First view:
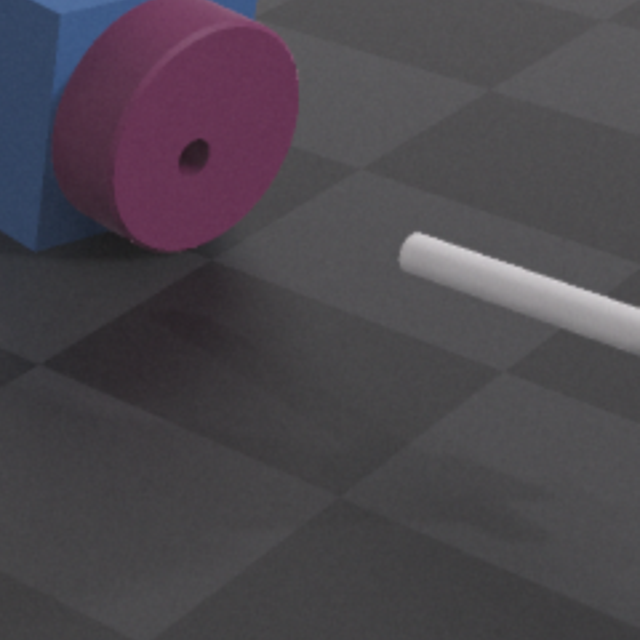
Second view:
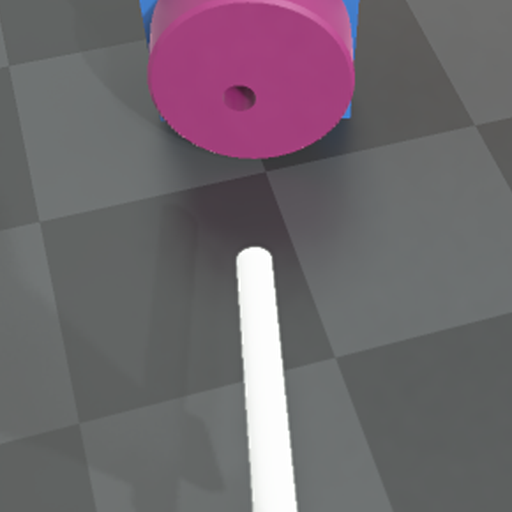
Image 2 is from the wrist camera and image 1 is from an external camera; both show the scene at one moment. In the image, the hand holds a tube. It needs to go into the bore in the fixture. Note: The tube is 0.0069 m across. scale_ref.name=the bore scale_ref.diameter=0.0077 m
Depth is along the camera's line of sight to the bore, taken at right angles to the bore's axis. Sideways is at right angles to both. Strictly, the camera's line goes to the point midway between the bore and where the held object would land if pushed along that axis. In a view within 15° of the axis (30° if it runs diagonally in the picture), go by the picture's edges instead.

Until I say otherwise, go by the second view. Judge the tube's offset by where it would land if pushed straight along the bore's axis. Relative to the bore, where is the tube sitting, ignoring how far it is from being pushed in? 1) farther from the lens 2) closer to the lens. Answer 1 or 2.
2

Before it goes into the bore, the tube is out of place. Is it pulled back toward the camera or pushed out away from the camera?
Pulled back

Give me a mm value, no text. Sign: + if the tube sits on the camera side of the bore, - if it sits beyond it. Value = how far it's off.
1.9

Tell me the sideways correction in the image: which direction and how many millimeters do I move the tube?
Left, 3.3 mm

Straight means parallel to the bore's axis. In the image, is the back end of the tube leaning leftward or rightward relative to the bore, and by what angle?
Rightward, 3°

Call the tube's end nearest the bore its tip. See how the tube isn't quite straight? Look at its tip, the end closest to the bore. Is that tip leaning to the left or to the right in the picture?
Left

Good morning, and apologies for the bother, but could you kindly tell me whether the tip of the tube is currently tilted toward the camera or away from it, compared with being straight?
Away

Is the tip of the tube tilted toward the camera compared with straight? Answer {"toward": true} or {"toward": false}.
{"toward": false}

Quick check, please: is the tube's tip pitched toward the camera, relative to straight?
No
